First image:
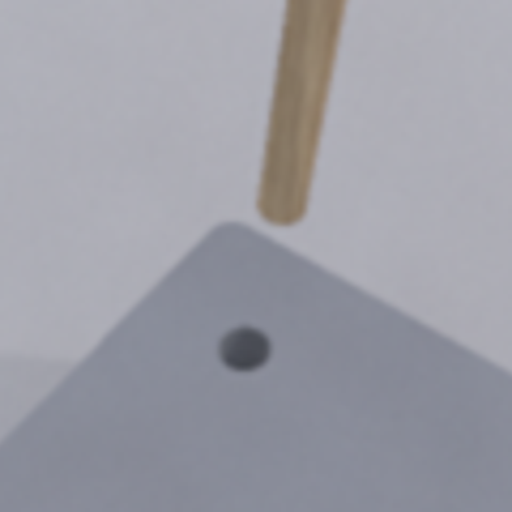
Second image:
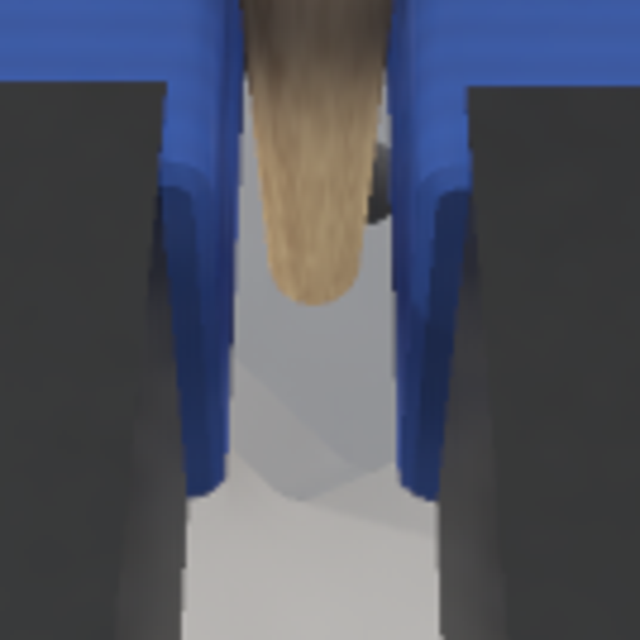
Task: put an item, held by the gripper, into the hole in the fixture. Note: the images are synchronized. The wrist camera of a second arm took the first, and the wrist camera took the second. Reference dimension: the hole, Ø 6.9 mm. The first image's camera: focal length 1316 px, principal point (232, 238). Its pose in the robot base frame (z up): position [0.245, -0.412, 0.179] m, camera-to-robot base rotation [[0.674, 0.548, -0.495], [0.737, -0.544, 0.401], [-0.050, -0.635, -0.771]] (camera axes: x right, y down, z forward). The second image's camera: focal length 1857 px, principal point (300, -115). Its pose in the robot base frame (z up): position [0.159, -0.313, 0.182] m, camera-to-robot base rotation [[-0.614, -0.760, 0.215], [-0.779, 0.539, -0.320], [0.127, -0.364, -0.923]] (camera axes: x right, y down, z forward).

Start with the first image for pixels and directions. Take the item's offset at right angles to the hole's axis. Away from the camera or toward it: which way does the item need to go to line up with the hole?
toward

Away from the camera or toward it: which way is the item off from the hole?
away

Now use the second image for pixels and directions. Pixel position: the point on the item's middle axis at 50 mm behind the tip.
(316, 35)

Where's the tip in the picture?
(314, 258)

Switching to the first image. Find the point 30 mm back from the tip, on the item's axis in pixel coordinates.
(313, 20)

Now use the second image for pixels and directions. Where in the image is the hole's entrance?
(361, 180)

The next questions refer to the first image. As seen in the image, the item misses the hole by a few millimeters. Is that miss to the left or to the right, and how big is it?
To the right, 6 mm

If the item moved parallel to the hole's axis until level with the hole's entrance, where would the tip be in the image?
(284, 288)

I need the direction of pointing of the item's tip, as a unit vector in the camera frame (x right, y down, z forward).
[-0.08, 0.63, 0.77]

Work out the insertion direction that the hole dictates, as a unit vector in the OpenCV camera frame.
[0.05, 0.64, 0.77]

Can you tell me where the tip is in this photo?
(281, 206)

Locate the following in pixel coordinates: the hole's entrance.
(244, 349)

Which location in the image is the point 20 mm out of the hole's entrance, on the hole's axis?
(237, 250)

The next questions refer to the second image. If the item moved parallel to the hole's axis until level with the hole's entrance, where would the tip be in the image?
(285, 297)

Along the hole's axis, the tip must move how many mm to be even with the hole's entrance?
16 mm

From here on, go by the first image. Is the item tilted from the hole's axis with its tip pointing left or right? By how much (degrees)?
Left, 8°
